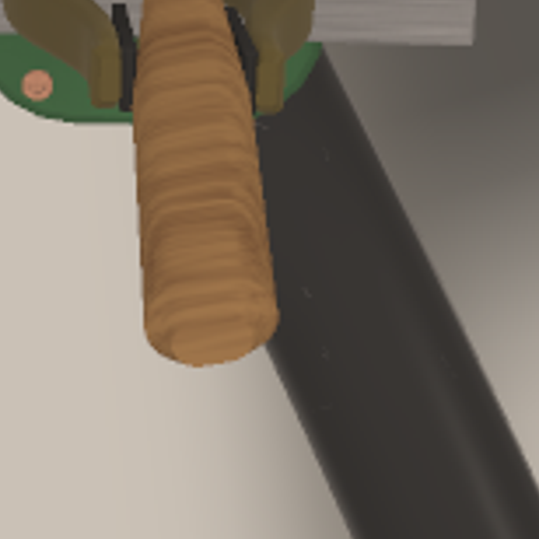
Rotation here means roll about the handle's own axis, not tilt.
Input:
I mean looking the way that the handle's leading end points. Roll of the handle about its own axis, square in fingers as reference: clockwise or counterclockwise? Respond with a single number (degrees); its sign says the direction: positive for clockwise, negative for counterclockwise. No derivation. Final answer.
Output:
14.4
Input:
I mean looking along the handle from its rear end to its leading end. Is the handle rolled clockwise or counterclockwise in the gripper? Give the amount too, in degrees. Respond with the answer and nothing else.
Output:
clockwise, 14.4°
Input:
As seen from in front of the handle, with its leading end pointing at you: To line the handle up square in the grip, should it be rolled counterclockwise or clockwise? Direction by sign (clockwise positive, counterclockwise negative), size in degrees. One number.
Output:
14.4
